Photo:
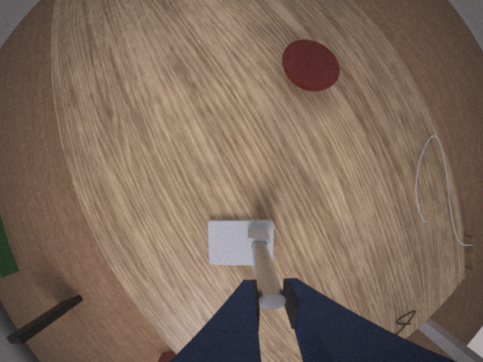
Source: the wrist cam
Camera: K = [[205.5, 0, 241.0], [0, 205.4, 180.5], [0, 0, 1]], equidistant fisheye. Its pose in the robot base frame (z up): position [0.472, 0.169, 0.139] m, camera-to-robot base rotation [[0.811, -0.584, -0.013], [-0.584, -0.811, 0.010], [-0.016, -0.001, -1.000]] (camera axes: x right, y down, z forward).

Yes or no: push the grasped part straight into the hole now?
Yes. It's lined up and straight, so slide it straight in.
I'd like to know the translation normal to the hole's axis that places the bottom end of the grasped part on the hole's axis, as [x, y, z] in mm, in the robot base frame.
[0.1, 0.0, 0.0]
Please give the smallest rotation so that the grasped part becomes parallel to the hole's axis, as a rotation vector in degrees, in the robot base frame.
[0, 0, 0]
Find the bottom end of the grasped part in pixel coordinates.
(259,245)
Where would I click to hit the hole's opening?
(259,245)
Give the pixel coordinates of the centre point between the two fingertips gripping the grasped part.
(269,289)
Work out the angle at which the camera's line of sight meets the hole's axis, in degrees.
18°
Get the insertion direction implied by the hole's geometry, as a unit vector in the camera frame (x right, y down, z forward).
[0.02, 0.00, 1.00]
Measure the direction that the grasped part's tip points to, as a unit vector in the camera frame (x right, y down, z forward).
[0.02, 0.00, 1.00]
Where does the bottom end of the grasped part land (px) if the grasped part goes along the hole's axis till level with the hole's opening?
(259,245)
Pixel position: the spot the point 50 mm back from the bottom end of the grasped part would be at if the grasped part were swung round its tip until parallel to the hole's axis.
(264,268)
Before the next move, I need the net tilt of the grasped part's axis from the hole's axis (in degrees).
0°
